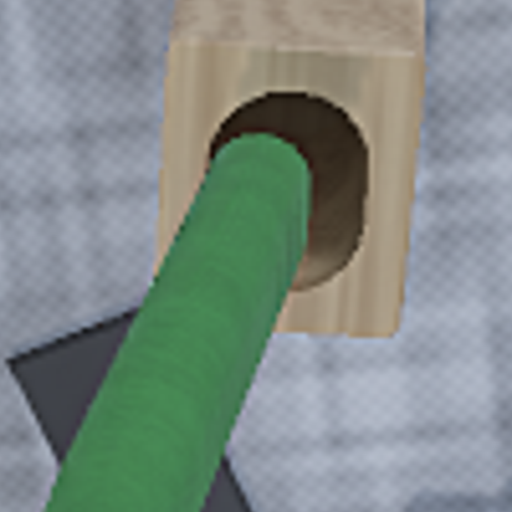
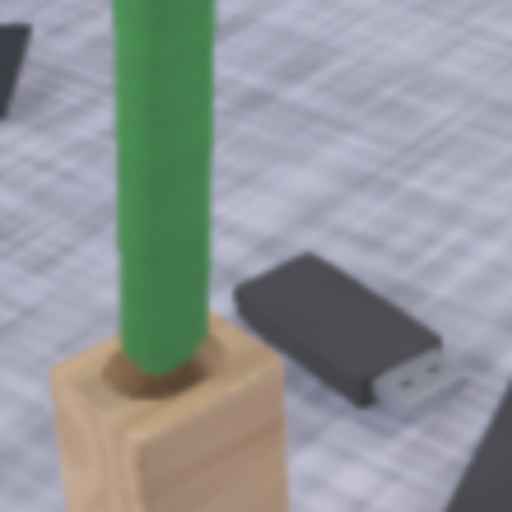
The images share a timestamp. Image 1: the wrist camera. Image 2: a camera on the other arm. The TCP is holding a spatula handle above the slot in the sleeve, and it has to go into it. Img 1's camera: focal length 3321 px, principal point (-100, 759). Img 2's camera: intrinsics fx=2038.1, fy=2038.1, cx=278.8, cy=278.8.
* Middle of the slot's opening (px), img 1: (285, 193)
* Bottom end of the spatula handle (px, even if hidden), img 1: (265, 191)
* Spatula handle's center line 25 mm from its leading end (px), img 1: (211, 312)
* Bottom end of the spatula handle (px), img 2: (164, 356)
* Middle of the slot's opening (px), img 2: (165, 363)
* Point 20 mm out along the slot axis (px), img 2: (154, 238)
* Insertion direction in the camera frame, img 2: [0.04, 0.82, 0.57]
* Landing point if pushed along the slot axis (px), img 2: (166, 372)
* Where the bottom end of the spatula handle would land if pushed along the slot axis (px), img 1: (266, 179)
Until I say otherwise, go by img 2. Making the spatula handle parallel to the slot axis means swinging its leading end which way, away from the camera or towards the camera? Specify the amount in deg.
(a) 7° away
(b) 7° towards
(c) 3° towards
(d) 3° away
b
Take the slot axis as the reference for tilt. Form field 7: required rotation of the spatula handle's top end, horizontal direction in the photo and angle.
Left, 4°
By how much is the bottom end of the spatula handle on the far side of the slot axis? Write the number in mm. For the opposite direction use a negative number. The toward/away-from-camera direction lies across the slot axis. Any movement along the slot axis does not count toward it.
-2.0
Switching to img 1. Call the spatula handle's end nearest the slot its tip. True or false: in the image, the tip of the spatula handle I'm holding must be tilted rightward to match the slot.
False
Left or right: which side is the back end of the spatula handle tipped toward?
Left
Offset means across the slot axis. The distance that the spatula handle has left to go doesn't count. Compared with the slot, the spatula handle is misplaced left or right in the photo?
Left
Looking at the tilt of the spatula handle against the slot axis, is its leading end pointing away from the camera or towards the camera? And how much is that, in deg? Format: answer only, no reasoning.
1° away
